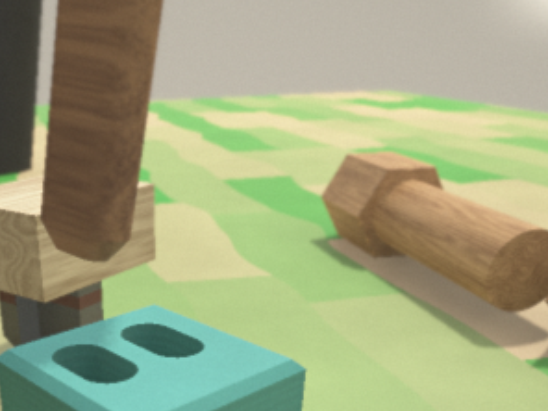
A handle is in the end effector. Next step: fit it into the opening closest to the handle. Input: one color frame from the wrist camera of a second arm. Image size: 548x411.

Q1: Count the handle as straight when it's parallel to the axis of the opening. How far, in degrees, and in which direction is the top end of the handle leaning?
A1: 10° to the right
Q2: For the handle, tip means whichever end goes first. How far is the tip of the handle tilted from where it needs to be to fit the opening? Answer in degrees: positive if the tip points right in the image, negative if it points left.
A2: -10°
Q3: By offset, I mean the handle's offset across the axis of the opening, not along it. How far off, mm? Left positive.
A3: 0.8 mm
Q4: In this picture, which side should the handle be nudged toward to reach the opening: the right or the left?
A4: It should be nudged toward the right.
